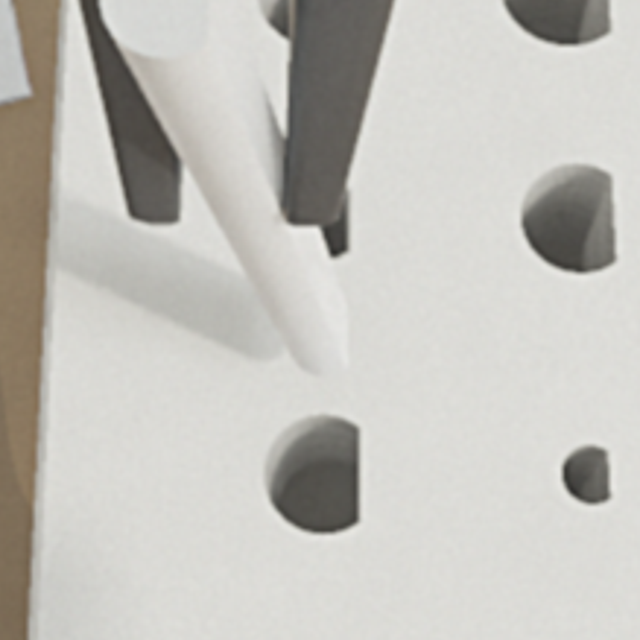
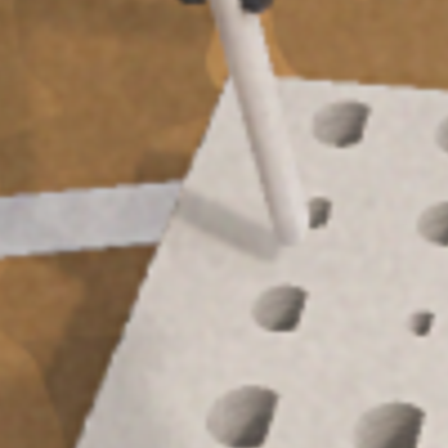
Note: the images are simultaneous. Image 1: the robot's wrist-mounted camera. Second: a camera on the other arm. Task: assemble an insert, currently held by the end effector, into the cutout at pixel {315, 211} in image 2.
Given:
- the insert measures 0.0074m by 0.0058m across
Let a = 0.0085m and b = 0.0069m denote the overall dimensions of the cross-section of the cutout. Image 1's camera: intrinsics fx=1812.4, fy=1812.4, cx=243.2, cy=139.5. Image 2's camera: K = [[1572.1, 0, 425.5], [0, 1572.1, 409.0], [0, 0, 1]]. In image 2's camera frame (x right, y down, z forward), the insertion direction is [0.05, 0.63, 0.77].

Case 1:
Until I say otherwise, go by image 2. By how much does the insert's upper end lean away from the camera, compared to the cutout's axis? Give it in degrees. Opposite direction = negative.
1
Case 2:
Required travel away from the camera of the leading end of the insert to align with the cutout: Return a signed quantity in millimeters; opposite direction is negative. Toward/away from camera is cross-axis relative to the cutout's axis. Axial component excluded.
13.8
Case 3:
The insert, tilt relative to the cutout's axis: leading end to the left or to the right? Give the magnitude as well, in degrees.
right, 4 deg
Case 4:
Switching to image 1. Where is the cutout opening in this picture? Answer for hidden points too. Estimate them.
[322, 219]
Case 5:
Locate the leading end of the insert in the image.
[325, 339]
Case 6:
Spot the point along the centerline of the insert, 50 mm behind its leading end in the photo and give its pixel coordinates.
[254, 180]
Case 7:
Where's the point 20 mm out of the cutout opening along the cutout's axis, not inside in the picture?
[317, 157]
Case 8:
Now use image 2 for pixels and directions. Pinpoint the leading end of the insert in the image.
[295, 231]
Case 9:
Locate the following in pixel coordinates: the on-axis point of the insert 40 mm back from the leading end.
[248, 56]
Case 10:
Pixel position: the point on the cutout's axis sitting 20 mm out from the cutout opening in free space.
[303, 131]
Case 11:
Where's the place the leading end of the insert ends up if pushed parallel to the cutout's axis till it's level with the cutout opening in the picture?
[300, 264]
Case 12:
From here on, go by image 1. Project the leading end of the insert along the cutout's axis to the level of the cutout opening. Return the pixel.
[327, 358]
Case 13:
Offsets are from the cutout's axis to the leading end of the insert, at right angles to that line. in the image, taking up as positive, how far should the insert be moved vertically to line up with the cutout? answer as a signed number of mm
+14.5 mm
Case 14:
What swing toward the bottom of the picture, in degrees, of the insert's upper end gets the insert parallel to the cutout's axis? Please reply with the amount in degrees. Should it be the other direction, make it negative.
0
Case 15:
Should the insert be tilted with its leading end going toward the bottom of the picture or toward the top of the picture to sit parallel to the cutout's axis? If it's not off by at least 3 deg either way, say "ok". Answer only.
ok
